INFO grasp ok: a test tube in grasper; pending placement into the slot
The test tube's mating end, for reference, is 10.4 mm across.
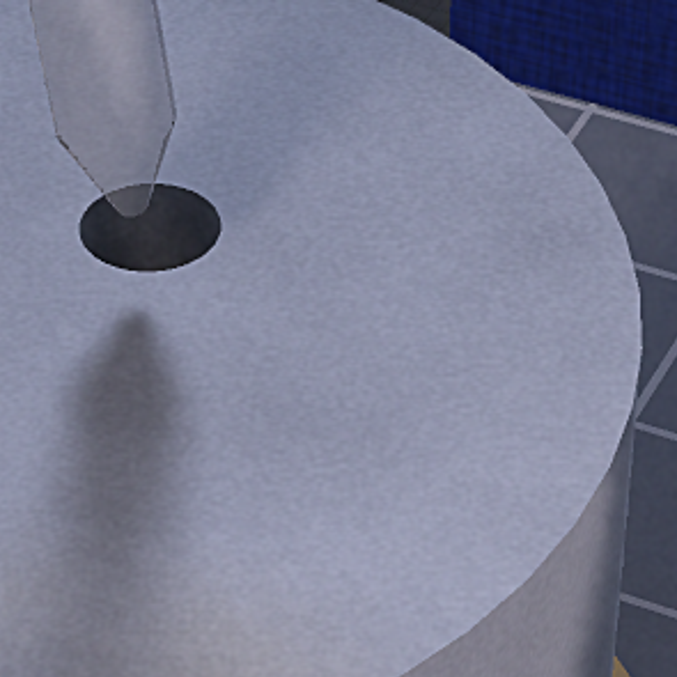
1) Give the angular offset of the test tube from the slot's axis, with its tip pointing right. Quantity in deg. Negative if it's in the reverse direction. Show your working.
Tip at (132, 207)
10 mm back along its center line: (114, 114)
If it were straight, that would be at (128, 113)
The difference has a component of 14.3 px left
At about 11.9 px/mm, that's 14.3 / 11.9 = 1.2 mm
Its upper end leans asin(1.2 / 10) = 7° that way, so its tip points right
Final answer: +7
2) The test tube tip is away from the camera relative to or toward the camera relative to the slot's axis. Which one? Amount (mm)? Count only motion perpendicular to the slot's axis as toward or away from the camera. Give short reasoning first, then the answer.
Tip at (132, 207), slot at (150, 227)
Gap along the axis ≈ 6.3 mm
Pushed straight in, it lands at (134, 265)
Its miss has a component of 37.6 px toward the camera
Scale that way ≈ 7.11 px/mm
Offset = 37.6 / 7.11 = 5.3 mm
Final answer: toward, 5.3 mm
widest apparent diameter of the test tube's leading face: 30 px
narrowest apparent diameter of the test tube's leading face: 18 px
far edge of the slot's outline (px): (148, 183)
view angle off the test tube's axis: 53°
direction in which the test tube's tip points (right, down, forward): [0.17, 0.72, 0.67]
